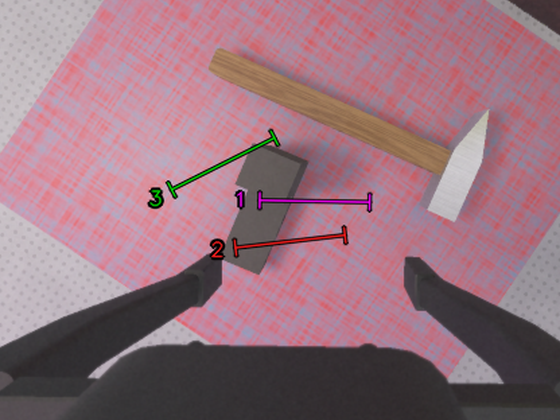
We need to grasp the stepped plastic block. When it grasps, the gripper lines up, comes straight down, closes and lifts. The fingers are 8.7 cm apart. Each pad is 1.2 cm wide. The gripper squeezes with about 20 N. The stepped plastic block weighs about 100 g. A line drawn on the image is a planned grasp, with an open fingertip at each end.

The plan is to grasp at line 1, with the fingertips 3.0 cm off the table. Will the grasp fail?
Yes.
